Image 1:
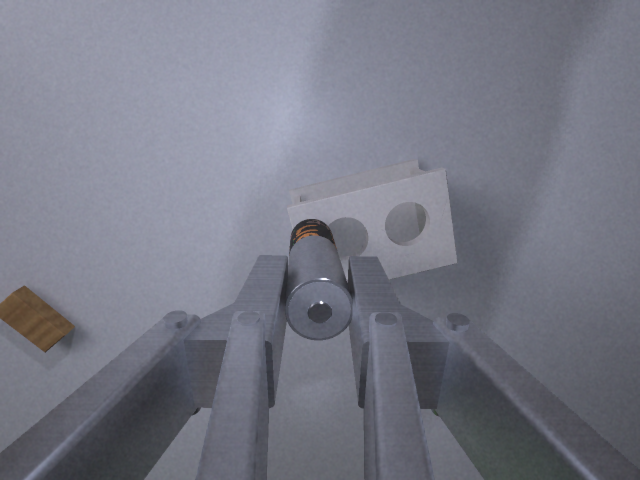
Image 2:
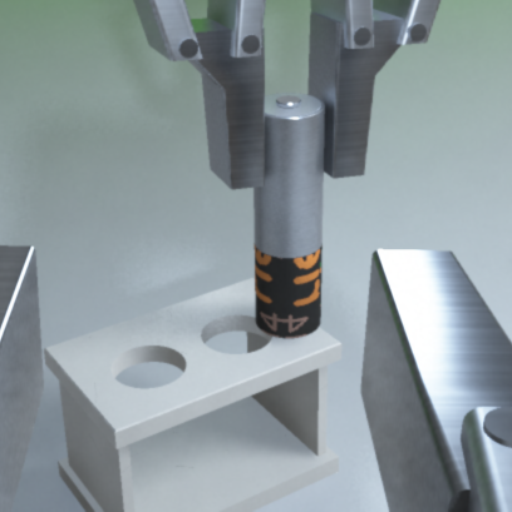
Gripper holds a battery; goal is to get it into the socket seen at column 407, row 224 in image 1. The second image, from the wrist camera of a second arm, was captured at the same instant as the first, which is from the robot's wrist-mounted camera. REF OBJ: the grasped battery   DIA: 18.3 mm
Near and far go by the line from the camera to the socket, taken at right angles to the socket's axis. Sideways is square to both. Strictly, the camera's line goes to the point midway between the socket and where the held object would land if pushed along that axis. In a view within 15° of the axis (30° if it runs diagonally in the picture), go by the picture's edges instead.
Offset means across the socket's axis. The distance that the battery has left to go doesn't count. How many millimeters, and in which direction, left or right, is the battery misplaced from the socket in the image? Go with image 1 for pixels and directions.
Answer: 39.3 mm, left
